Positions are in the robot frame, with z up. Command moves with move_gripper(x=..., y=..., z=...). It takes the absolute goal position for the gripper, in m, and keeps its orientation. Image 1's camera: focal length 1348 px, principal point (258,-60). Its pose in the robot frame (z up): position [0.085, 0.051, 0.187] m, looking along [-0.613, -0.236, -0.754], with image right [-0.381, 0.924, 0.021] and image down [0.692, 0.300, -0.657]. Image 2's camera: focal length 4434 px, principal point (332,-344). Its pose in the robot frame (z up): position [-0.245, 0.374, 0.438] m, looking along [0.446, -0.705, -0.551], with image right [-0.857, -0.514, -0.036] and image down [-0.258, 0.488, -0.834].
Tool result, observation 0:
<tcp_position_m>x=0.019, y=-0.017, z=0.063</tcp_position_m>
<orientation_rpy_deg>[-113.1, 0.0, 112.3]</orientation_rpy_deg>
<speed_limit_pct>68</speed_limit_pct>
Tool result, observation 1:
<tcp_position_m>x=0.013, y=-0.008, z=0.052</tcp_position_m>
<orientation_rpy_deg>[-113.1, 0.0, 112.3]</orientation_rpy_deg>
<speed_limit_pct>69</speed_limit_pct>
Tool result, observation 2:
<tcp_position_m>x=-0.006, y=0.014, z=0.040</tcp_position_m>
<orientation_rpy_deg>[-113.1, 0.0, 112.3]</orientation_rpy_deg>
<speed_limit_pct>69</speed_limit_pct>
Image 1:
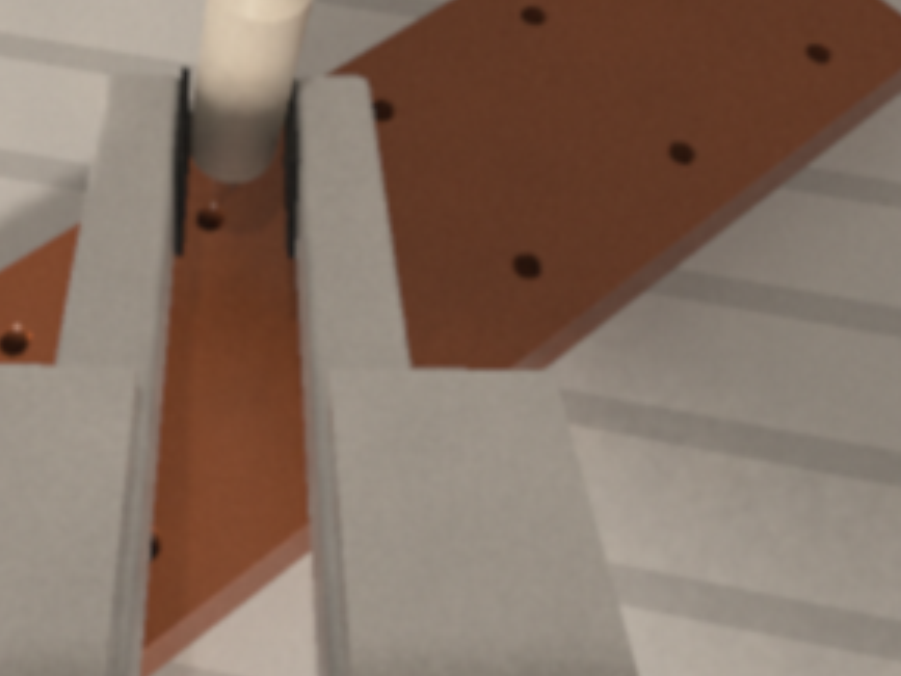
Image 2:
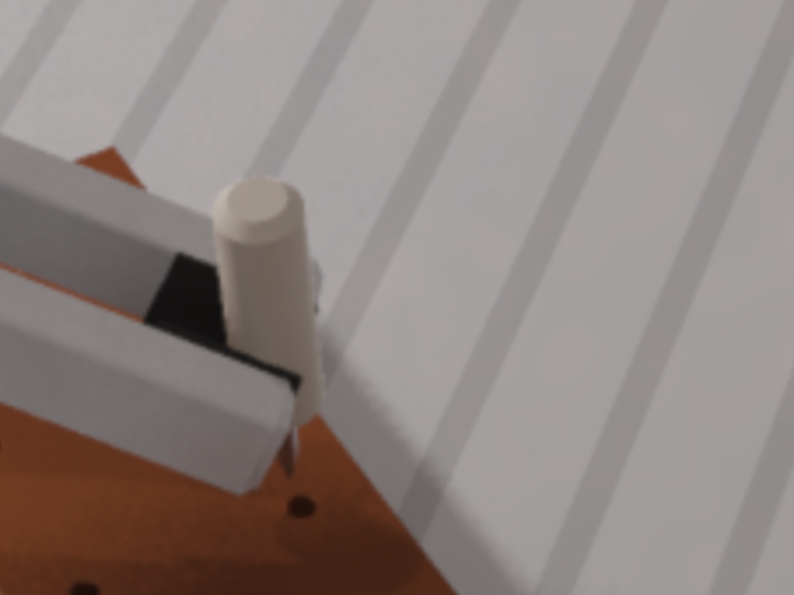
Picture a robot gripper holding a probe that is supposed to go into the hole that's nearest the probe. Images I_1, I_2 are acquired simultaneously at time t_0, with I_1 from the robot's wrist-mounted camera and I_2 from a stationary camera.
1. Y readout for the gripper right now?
0.014 m

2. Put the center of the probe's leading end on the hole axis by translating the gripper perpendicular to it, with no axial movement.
move_gripper(x=-0.006, y=0.012, z=0.040)

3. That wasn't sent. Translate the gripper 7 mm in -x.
move_gripper(x=-0.013, y=0.014, z=0.040)
